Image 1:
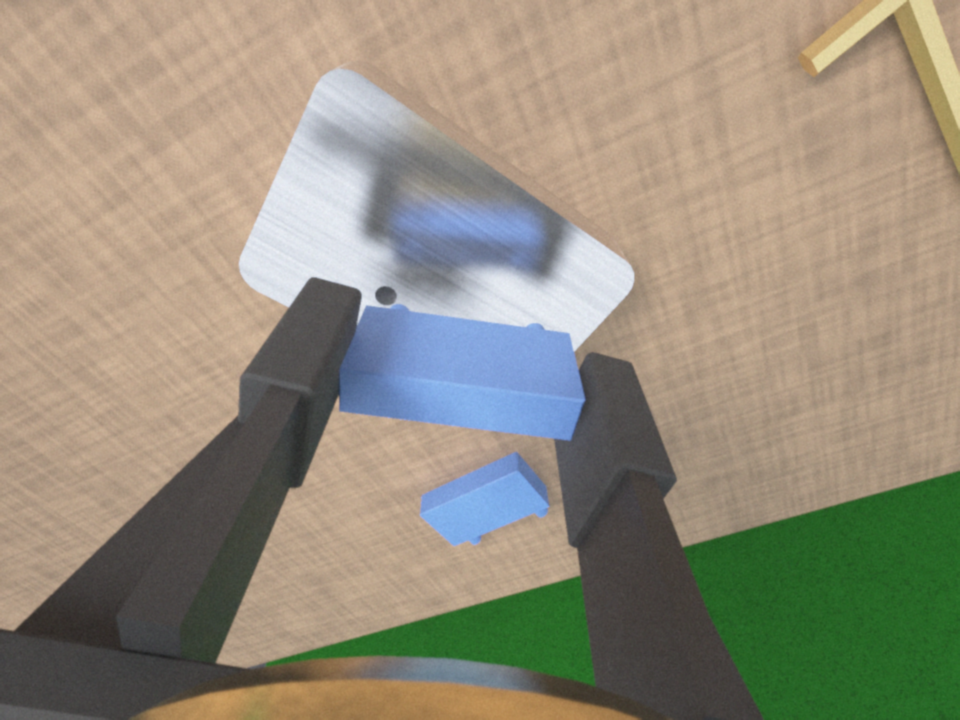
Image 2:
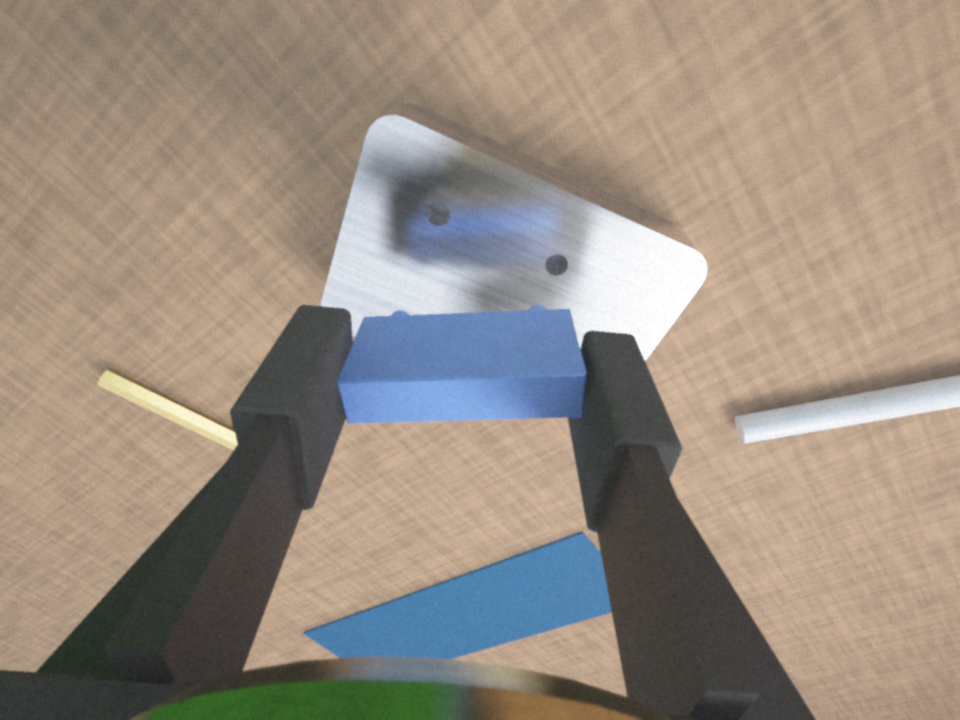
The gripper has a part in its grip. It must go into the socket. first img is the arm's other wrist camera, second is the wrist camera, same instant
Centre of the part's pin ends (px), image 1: [467, 321]
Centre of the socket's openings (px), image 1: [437, 324]
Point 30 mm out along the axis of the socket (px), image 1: [431, 390]
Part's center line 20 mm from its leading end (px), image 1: [463, 369]
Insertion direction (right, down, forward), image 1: [-0.02, -0.57, 0.82]
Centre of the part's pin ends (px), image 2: [468, 315]
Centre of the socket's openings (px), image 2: [498, 240]
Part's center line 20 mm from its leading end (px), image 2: [464, 362]
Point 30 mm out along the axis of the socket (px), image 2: [493, 293]
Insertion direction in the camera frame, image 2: [0.07, -0.56, 0.83]
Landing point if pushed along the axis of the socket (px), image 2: [474, 284]
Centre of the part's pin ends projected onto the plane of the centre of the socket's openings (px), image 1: [467, 289]
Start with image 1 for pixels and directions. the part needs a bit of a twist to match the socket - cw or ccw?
cw
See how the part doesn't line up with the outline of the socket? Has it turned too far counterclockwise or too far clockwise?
counterclockwise
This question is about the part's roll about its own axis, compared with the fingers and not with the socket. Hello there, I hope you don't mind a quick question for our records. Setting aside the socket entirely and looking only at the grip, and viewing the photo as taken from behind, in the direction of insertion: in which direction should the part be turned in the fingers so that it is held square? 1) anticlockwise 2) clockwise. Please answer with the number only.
2
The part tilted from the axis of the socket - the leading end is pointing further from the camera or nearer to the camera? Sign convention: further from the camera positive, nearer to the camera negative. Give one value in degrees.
0.6
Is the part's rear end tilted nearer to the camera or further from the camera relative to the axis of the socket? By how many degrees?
0.6° nearer
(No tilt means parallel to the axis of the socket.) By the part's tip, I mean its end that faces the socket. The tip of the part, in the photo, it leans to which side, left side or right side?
right
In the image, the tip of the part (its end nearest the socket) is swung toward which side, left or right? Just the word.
right
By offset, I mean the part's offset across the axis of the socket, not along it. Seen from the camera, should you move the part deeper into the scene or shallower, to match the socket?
Deeper
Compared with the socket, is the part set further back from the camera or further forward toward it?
Further forward
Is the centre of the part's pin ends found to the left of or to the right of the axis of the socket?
Right
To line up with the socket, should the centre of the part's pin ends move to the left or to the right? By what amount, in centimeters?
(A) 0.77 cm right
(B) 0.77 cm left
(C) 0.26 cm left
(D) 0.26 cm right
B
